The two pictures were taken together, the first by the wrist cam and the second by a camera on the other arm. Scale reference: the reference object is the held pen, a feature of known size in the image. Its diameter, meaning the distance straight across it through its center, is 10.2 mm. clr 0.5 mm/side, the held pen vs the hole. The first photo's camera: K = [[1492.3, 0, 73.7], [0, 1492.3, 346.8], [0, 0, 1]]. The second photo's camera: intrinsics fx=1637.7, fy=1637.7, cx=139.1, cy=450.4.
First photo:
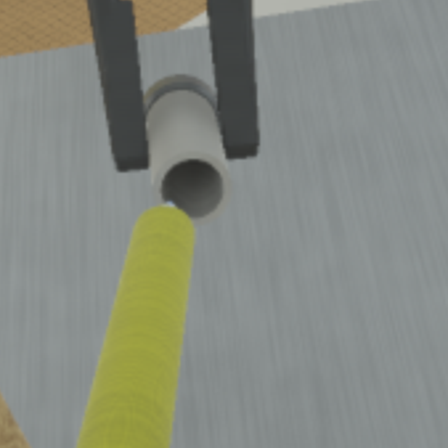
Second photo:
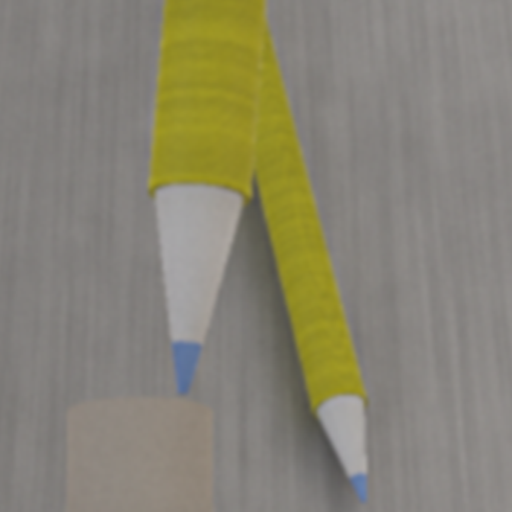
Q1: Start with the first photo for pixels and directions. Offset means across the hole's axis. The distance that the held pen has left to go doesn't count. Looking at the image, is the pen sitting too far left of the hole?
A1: Yes

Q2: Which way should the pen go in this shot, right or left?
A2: It should go right.

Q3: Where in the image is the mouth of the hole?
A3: (192, 189)

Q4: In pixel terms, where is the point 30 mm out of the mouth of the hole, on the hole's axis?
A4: (203, 250)

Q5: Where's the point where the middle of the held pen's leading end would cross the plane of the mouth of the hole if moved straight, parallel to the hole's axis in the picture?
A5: (169, 200)

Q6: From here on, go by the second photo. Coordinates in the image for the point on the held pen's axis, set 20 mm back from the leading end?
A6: (199, 193)

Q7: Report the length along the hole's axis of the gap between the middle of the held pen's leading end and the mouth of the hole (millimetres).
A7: 2.2

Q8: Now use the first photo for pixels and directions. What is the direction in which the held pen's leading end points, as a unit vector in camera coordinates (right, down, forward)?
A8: [0.11, -0.35, 0.93]

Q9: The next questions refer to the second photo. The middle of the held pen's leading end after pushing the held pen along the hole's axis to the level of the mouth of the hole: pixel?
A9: (183, 415)

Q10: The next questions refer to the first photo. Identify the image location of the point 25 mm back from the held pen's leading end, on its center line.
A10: (162, 244)

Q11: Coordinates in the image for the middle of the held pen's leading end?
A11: (169, 204)

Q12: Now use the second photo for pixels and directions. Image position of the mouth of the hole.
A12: (139, 412)

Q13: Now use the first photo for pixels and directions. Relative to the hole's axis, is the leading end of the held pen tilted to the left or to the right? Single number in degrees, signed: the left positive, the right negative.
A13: -5

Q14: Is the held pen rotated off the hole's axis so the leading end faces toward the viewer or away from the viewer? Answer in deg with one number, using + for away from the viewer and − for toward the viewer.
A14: 5

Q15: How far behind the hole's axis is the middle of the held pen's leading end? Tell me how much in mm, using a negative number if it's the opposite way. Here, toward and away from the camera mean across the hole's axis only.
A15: 1.4

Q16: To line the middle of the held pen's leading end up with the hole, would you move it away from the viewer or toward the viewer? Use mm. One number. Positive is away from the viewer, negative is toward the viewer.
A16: -1.4

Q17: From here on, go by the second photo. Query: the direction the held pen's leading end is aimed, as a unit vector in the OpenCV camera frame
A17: [-0.08, 0.99, -0.10]

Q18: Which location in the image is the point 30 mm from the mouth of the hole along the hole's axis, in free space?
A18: (139, 117)

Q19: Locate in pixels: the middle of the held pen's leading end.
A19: (183, 393)
